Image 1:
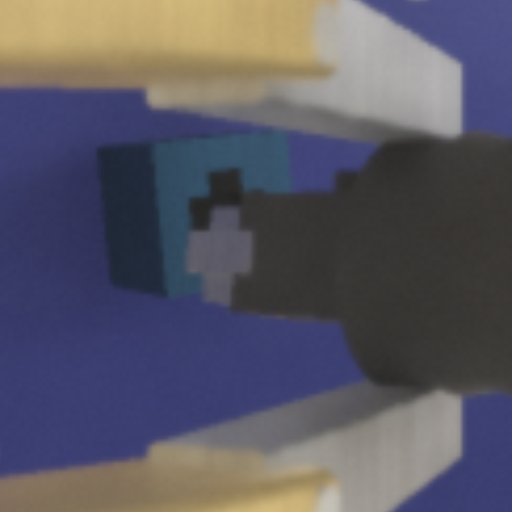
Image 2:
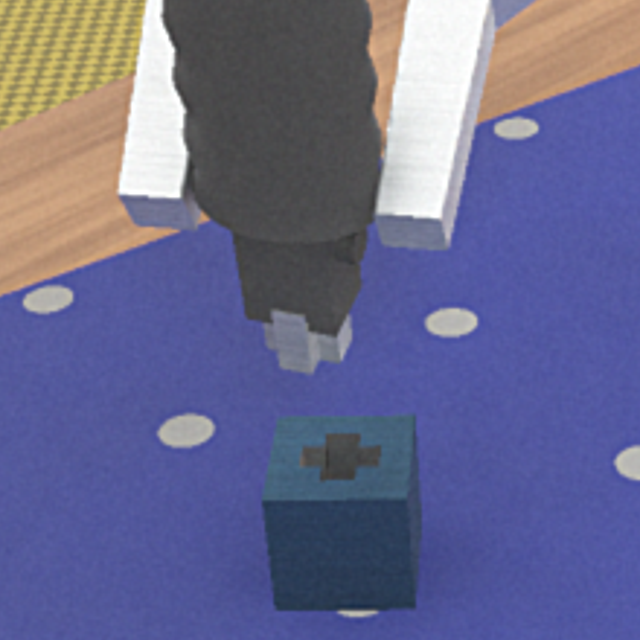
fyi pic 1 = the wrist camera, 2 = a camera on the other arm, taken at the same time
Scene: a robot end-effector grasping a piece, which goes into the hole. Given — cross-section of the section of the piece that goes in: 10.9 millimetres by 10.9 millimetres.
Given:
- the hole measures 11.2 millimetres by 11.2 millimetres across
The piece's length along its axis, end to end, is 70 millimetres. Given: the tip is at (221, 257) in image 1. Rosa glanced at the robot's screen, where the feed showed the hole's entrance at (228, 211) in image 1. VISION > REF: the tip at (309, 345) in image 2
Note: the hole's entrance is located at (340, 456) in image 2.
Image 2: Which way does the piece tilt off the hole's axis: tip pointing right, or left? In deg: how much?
right, 1°
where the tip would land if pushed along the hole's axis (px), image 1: (174, 250)
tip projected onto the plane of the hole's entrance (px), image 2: (317, 422)
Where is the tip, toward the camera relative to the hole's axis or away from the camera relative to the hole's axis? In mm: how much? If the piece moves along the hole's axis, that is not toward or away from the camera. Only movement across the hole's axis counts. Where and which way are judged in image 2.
away, 8.7 mm
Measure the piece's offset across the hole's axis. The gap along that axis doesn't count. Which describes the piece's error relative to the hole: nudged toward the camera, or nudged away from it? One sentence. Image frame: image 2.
It's nudged away from the camera.
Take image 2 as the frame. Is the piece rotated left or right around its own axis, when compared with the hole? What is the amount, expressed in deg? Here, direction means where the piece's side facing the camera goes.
left, 16°
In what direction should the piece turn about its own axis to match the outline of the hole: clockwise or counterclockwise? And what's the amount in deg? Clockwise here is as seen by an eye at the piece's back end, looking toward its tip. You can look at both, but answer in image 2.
counterclockwise, 16°
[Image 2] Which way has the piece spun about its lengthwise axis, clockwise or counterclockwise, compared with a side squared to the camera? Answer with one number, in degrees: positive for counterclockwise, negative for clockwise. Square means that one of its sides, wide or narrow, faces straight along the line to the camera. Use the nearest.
-26
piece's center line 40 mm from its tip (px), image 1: (490, 263)
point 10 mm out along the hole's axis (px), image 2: (334, 397)
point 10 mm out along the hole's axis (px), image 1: (265, 214)
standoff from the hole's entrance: 13.2 mm
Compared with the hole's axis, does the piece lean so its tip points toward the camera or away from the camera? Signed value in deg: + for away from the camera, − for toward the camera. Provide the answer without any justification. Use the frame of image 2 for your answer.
+13
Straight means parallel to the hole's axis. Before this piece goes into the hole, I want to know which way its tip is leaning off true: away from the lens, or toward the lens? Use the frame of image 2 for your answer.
Away from the lens
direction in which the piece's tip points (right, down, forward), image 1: [-0.75, 0.00, 0.66]
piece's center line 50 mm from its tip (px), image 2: (271, 59)
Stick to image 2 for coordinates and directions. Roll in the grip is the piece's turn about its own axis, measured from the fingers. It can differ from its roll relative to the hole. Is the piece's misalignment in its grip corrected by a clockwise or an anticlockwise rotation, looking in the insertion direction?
Anticlockwise
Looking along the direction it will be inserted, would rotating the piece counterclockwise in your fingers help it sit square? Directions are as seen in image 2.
Yes
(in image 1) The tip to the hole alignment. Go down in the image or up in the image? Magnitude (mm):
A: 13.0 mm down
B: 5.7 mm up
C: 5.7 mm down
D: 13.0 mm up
B
